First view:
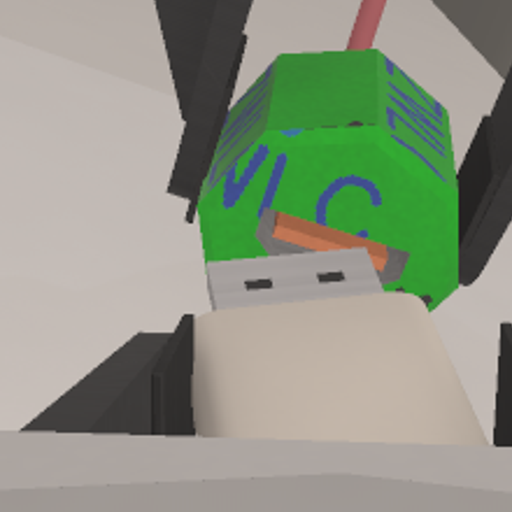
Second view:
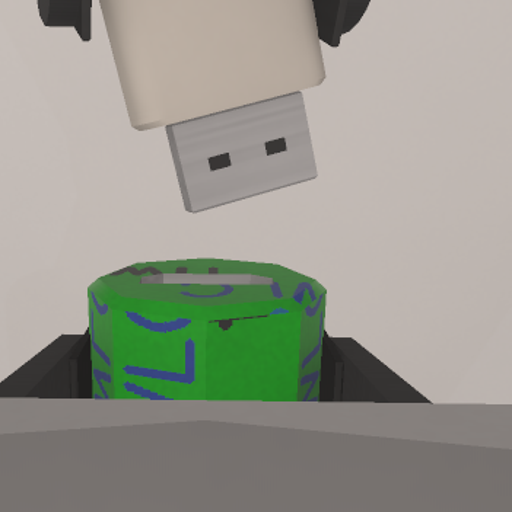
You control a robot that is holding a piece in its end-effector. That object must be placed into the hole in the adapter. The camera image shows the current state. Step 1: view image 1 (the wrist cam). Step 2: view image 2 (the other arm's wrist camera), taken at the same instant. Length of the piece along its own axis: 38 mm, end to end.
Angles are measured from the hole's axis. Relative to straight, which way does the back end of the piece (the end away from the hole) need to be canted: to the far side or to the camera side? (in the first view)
Camera side

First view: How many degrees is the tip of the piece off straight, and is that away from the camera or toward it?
3°, toward the camera

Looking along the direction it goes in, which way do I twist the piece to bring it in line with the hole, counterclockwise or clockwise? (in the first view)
Twist it 18° clockwise.

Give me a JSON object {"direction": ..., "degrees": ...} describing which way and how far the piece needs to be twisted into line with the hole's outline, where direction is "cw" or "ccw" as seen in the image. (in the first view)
{"direction": "cw", "degrees": 18}

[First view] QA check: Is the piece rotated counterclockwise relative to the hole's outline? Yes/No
Yes

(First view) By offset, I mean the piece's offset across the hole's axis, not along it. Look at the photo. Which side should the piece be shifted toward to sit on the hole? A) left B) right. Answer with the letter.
B

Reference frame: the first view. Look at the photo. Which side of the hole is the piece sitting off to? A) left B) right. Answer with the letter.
A

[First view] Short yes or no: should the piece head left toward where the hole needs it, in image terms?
No

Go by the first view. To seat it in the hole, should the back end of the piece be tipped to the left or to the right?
left

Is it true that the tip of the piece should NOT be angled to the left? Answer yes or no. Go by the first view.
yes

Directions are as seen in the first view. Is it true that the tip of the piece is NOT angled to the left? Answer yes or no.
no

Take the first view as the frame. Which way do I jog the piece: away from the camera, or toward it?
away
